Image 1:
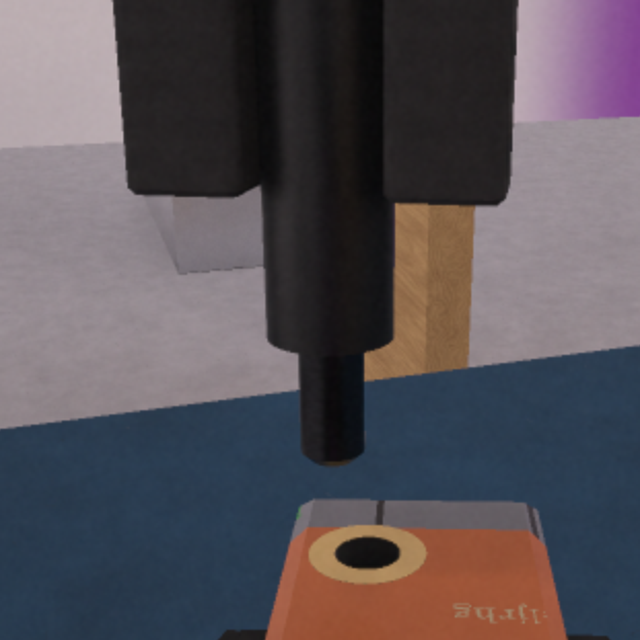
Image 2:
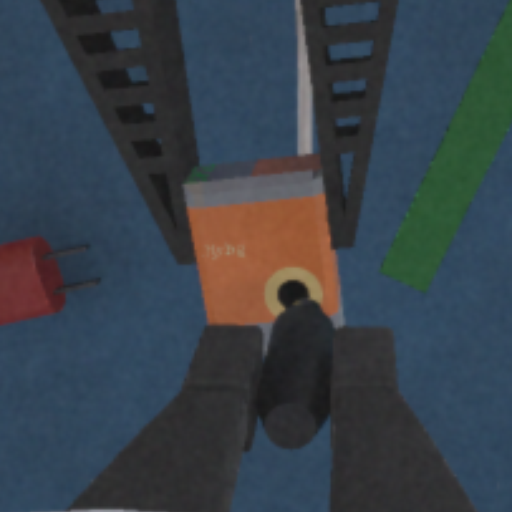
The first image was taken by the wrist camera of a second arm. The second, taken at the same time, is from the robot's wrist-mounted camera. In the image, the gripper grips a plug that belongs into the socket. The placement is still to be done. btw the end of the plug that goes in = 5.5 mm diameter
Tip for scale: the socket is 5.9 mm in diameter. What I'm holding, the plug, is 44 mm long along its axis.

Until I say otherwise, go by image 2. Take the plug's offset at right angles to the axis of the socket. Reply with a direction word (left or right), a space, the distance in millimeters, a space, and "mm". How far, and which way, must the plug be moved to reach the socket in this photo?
left 2.8 mm
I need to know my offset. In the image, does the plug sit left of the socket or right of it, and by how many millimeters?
Right of it, 2.8 mm
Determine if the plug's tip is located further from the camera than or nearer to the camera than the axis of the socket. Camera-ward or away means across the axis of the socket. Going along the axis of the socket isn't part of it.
Nearer
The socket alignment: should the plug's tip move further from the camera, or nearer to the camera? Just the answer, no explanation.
Further
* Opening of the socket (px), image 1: (367,553)
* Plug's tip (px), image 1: (333,457)
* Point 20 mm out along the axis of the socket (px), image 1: (366,340)
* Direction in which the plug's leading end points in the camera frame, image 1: [-0.01, 0.94, 0.34]
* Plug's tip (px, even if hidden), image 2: (307,311)
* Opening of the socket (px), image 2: (293,295)
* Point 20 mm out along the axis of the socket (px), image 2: (285,336)
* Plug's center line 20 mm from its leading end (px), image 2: (300,357)
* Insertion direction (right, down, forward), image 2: [0.00, -0.43, 0.90]
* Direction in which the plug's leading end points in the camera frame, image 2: [0.00, -0.43, 0.90]
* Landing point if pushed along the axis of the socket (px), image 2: (309,293)
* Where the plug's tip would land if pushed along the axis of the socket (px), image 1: (334,552)
